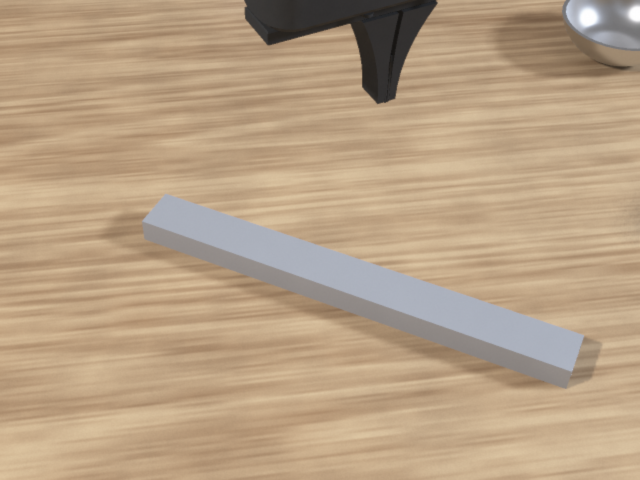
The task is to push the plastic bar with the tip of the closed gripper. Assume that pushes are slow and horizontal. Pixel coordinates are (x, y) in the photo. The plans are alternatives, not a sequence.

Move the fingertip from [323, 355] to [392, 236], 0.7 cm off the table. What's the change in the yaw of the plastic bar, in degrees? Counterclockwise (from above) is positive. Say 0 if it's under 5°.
27

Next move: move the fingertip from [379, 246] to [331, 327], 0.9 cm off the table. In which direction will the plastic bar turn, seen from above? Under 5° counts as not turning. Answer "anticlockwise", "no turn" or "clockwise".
clockwise

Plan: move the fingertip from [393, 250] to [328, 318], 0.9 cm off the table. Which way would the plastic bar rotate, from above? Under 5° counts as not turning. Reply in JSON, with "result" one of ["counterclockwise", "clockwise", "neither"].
{"result": "clockwise"}
